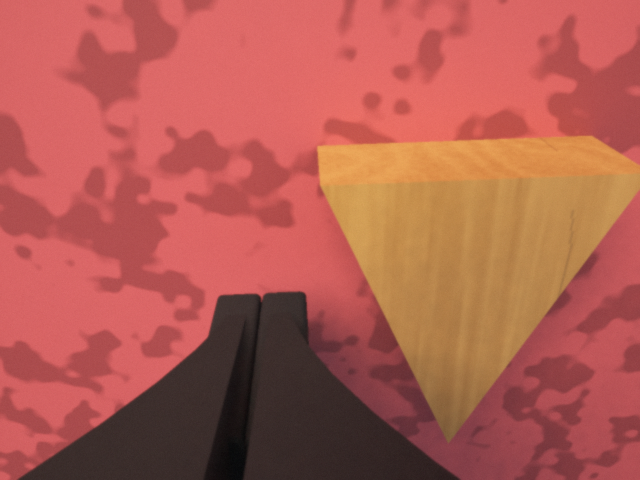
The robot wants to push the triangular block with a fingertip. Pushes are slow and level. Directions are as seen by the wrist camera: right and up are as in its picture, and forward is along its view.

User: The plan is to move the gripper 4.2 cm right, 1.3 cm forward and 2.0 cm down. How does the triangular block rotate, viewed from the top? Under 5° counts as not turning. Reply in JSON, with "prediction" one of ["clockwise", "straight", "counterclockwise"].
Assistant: {"prediction": "counterclockwise"}
